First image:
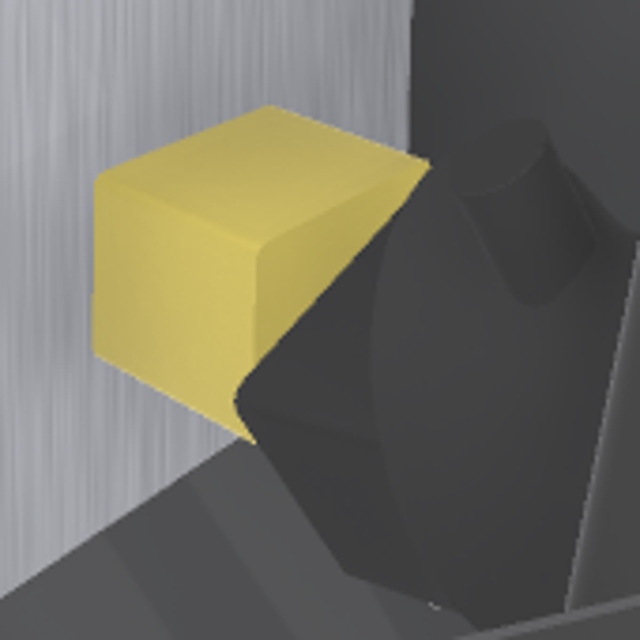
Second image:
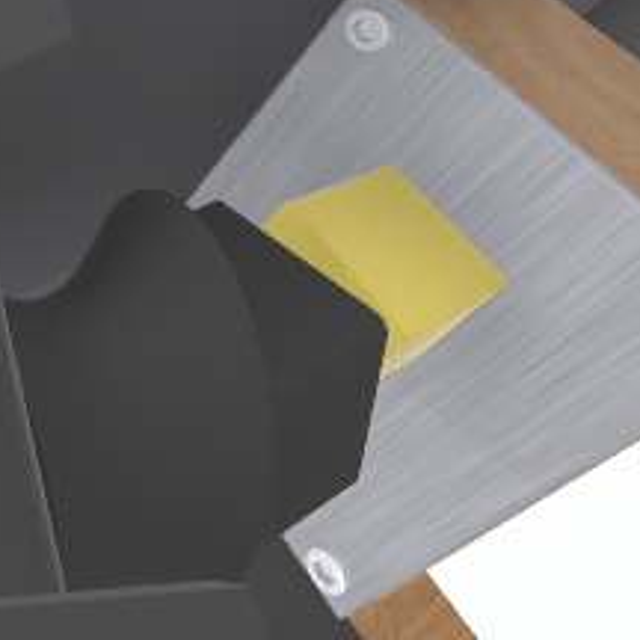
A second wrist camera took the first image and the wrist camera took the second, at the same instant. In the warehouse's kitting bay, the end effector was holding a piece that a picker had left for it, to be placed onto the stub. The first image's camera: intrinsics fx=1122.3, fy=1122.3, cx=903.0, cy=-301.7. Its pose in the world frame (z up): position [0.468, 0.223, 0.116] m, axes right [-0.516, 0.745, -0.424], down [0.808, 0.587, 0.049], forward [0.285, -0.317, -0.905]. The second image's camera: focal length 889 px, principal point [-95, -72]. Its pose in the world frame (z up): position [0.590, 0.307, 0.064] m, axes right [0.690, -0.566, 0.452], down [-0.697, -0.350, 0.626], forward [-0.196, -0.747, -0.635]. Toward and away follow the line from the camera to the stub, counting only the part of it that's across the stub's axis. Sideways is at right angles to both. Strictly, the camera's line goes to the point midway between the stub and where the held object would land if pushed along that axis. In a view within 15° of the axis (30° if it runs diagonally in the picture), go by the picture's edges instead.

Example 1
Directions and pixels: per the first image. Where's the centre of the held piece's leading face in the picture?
[393, 364]
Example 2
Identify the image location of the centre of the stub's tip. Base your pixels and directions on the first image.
[348, 293]
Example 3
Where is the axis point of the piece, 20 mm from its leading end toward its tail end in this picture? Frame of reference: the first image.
[568, 405]
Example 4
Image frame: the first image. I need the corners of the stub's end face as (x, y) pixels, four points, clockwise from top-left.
[255, 247], [430, 156], [426, 332], [252, 452]
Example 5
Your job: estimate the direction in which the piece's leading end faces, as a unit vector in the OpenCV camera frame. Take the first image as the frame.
[-0.90, 0.09, 0.42]
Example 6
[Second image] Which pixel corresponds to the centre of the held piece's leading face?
[282, 333]
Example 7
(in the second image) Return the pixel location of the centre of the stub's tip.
[300, 308]
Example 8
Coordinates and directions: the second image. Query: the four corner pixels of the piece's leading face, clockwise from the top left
[214, 193], [392, 320], [358, 488], [198, 342]
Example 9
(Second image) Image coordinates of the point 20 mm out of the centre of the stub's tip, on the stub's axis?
[190, 361]
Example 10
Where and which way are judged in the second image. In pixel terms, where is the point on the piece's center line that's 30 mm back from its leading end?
[69, 451]
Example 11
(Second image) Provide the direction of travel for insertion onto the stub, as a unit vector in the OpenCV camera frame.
[0.84, -0.06, 0.54]
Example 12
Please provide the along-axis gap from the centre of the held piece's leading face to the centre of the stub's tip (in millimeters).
8.4 mm
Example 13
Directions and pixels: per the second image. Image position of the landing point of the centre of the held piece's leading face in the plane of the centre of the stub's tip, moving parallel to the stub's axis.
[326, 311]
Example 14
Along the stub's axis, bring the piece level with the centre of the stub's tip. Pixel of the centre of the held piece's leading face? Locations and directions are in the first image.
[328, 333]
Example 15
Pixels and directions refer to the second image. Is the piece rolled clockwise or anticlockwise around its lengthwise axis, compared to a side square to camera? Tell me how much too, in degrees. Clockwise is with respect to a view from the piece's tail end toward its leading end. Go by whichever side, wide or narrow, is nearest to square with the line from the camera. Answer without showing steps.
anticlockwise, 32.2°
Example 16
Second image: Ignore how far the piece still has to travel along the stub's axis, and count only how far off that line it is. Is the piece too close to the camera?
Yes.
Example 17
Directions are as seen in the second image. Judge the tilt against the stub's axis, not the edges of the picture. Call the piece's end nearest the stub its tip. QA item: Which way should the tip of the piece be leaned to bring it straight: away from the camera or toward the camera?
The tip should be leaned 9.9° away from the camera.
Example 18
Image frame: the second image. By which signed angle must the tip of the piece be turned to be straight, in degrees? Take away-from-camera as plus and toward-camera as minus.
+9.9°
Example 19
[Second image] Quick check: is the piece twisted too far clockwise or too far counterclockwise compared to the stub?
counterclockwise
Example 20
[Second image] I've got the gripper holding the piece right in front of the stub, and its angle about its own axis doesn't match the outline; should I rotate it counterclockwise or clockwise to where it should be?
Rotate it 22.2° clockwise.
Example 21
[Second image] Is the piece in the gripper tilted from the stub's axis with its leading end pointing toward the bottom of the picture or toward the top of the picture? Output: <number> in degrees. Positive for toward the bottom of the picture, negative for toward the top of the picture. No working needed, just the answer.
-1.9
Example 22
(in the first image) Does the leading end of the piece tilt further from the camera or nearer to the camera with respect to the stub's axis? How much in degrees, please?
further, 7.0°
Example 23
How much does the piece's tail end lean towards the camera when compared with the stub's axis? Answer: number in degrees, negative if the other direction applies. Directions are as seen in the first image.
7.0
